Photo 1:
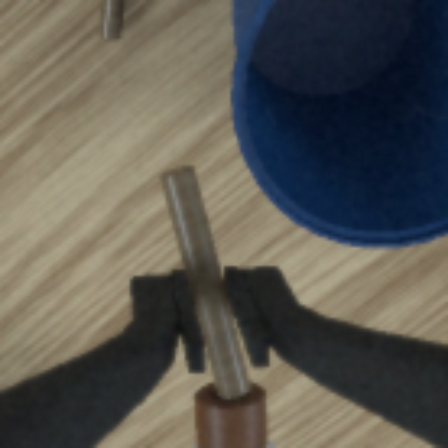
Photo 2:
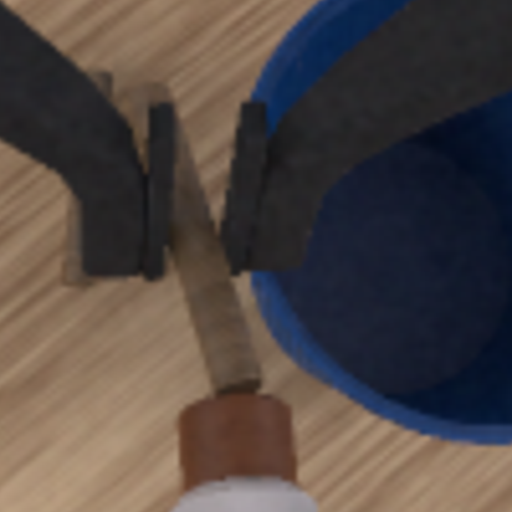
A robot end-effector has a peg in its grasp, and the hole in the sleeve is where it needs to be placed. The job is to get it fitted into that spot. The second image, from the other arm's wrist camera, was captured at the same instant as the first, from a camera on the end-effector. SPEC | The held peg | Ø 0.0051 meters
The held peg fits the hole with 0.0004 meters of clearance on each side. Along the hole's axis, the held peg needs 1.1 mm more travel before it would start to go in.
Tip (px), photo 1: (234, 391)
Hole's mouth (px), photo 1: (229, 392)
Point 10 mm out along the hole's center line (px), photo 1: (227, 329)
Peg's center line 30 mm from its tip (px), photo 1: (184, 200)
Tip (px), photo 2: (239, 389)
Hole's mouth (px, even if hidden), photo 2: (234, 412)
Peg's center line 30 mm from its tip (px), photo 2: (157, 129)
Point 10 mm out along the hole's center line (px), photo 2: (225, 318)
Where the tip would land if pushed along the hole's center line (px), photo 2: (240, 400)
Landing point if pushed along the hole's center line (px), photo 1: (235, 398)

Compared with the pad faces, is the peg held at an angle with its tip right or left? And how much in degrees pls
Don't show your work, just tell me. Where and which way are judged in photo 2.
Right, 11 deg

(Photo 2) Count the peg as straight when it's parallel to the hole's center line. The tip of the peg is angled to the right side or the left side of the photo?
It is angled to the right side.
